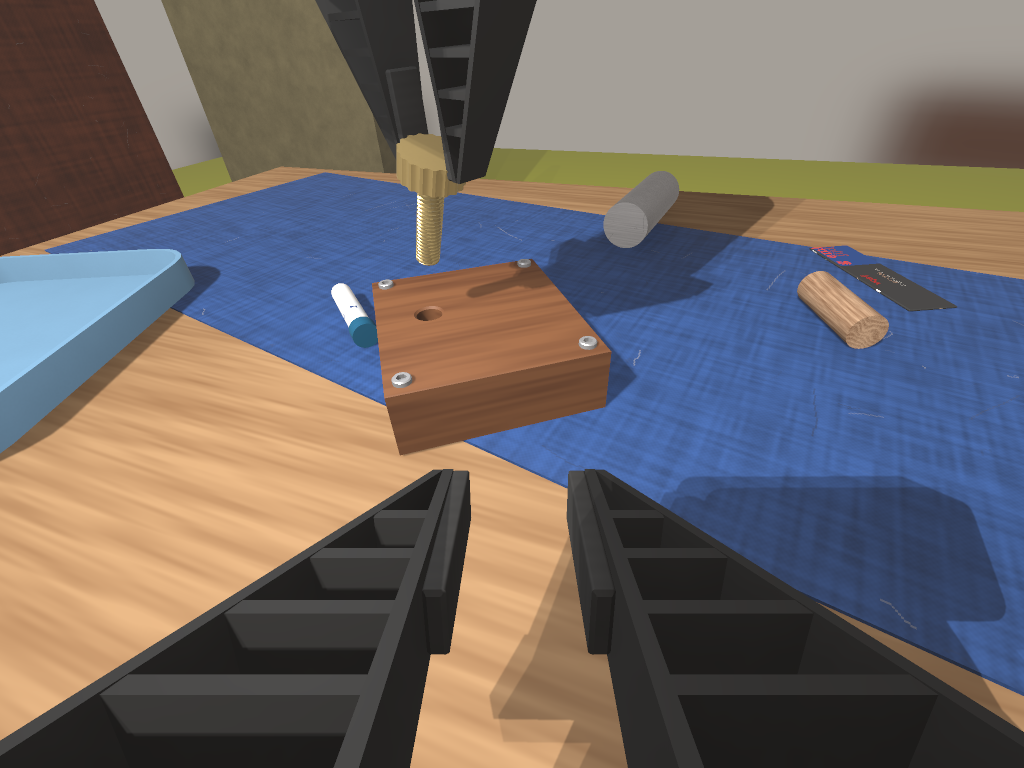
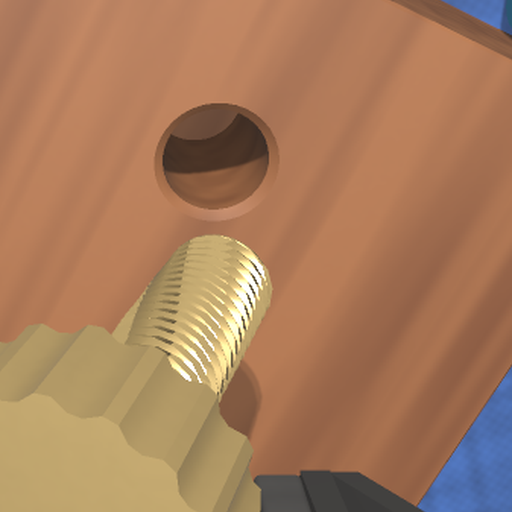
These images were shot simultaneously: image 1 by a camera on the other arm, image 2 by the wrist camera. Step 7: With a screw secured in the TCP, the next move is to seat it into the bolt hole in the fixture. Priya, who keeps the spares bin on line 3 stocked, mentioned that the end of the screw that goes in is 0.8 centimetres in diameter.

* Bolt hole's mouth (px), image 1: (429, 313)
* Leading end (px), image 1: (427, 258)
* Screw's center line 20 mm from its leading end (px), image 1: (430, 204)
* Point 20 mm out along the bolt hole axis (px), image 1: (420, 260)
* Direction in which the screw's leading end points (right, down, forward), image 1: [-0.19, 0.60, 0.78]
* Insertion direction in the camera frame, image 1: [0.03, 0.80, 0.60]
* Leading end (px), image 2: (218, 283)
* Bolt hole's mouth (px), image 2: (216, 163)
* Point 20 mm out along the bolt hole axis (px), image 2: (245, 256)
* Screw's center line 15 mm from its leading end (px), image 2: (159, 376)
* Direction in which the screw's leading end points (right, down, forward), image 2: [0.34, -0.33, 0.88]
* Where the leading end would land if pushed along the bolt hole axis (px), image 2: (193, 183)
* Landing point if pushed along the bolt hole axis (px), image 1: (436, 313)
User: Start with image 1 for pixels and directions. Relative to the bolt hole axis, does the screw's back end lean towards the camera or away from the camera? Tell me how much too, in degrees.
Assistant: 18 degrees towards
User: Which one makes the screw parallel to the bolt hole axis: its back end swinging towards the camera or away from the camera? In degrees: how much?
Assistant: 18 degrees away
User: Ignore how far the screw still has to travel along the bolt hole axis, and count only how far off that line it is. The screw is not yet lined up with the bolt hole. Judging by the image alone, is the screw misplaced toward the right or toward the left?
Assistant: Toward the right
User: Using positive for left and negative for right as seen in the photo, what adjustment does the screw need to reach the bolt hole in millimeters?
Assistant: +2.6 mm
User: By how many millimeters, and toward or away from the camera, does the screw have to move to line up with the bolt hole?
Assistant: 0.7 mm away from the camera.
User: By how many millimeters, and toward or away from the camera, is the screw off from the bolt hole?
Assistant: 0.7 mm toward the camera.
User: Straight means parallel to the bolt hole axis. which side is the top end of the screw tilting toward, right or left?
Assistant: right
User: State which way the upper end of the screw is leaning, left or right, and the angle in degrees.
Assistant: Right, 9 degrees
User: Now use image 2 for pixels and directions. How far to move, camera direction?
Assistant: 1.3 mm toward the camera.
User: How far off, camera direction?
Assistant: 1.3 mm too far from the camera.
